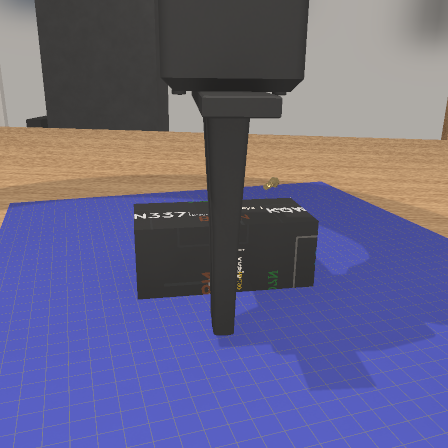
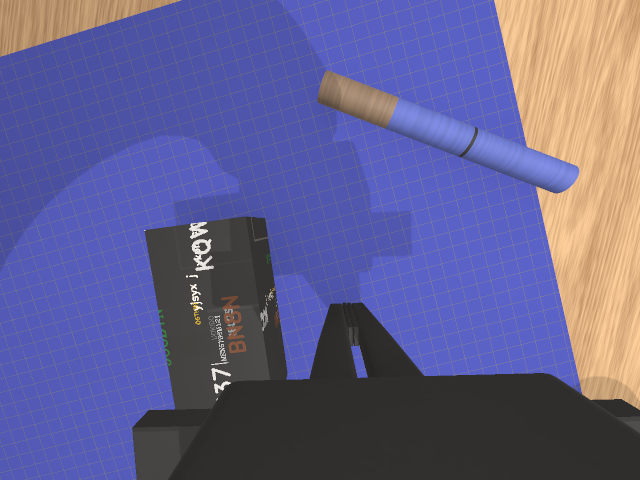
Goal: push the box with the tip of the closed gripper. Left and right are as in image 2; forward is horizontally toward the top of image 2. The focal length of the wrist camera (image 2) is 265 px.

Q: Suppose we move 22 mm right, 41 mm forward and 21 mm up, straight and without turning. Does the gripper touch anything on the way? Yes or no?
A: No
